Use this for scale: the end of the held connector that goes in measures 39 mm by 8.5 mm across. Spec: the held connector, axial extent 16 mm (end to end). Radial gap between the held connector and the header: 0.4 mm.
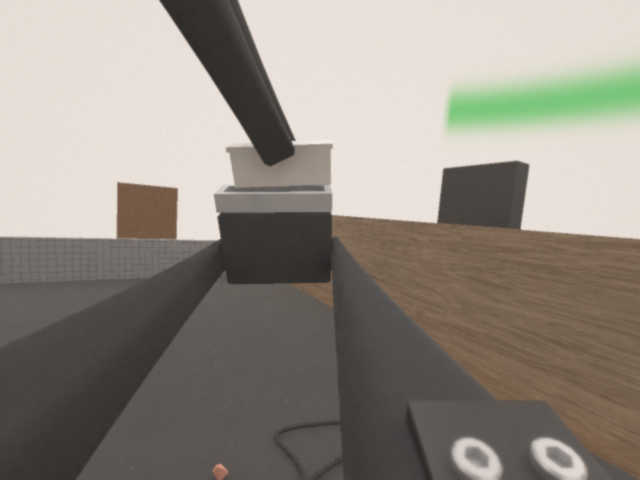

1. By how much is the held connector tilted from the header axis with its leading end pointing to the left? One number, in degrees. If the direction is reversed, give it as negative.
-2
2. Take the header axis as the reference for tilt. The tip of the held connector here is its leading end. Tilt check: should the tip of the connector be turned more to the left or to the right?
left
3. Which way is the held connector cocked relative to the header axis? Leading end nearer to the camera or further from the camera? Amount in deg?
1° further
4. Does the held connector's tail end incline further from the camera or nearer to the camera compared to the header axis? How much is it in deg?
1° nearer
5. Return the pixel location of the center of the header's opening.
x=275, y=188
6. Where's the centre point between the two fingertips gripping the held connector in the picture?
x=283, y=157
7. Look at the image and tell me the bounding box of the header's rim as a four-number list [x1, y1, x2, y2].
[222, 185, 325, 192]
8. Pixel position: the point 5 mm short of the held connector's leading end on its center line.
x=283, y=171
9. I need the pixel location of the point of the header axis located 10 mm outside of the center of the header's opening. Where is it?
x=273, y=163
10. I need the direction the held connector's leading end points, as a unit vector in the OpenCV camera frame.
[0.03, 0.89, 0.45]
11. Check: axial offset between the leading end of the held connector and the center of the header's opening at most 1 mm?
yes
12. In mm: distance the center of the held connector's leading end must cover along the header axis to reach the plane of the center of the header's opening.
1 mm
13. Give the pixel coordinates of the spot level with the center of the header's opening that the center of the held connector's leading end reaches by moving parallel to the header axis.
x=284, y=186
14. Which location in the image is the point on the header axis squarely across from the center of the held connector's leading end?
x=275, y=186
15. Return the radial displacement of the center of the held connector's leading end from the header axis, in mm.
5
